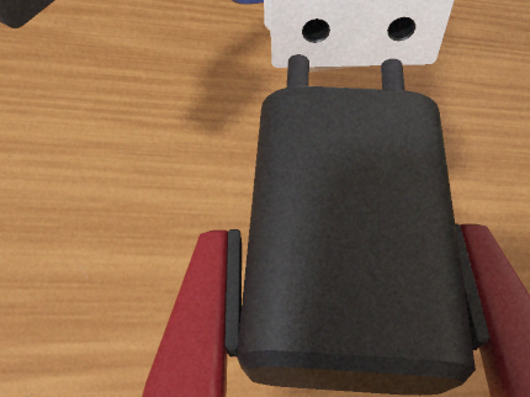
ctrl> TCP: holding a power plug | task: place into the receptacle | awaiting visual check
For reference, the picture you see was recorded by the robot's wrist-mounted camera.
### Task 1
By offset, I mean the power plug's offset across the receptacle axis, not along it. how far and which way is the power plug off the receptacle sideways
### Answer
4.2 mm left
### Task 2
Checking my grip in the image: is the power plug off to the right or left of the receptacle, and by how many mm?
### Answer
Left, 4.2 mm
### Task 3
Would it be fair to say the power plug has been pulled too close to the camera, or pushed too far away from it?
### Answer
pulled
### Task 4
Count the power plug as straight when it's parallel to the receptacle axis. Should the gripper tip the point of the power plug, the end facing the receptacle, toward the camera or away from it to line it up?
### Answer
Away from it
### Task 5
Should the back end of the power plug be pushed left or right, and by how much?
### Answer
Right, 8°
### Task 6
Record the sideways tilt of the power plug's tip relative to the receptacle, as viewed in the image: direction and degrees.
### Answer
Right, 8°
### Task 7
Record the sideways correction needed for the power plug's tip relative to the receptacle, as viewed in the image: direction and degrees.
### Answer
Left, 8°
